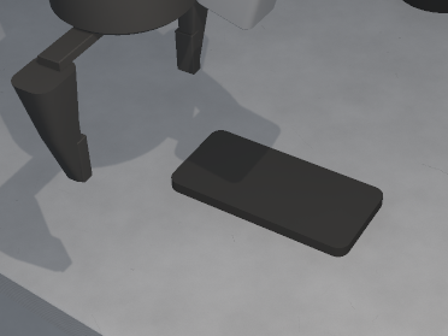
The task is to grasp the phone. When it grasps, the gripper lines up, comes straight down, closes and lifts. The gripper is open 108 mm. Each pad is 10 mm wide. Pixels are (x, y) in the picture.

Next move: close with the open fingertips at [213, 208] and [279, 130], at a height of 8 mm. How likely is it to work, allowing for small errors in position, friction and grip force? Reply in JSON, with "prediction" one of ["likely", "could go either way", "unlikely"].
{"prediction": "could go either way"}
